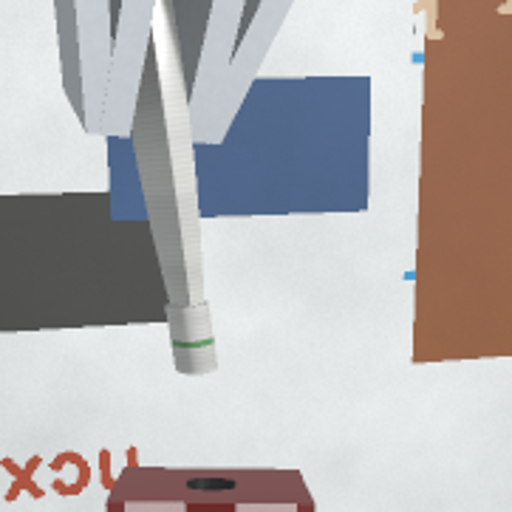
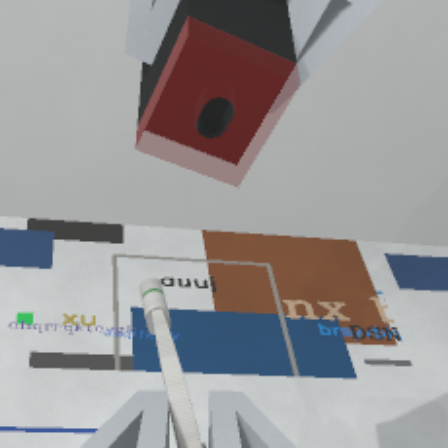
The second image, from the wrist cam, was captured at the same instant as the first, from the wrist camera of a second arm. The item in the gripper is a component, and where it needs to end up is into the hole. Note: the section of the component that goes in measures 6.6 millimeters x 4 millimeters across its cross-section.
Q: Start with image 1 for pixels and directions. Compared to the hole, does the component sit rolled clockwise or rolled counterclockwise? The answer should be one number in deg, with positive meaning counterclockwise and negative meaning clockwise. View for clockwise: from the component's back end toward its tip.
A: 28
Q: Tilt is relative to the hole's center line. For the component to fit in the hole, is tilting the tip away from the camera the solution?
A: No
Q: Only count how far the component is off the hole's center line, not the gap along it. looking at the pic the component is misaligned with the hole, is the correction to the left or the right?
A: to the right
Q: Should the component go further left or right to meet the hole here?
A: right
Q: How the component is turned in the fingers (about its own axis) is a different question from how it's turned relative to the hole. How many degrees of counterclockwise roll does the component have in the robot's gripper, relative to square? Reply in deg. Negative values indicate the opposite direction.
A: 5
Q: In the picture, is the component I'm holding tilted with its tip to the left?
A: No
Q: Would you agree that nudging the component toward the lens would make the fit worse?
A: No
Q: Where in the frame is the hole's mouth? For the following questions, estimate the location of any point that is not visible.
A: (211, 483)
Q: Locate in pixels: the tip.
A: (196, 369)
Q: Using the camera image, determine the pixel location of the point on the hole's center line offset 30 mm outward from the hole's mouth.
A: (214, 153)
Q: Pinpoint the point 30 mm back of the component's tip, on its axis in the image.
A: (156, 103)
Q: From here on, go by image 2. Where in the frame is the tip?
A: (151, 290)
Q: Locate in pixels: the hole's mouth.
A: (215, 118)
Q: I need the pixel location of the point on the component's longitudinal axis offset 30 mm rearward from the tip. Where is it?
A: (183, 421)
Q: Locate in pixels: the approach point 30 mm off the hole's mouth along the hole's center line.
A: (219, 249)
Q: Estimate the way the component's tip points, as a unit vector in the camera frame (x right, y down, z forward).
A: [-0.21, -0.71, 0.67]
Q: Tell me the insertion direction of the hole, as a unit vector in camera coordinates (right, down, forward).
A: [-0.02, -0.77, 0.64]
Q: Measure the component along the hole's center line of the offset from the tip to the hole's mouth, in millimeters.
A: 8.9 mm
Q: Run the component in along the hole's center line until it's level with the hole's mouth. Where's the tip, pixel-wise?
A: (152, 255)
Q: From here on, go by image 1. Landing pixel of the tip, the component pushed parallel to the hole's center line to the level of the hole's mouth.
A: (196, 443)
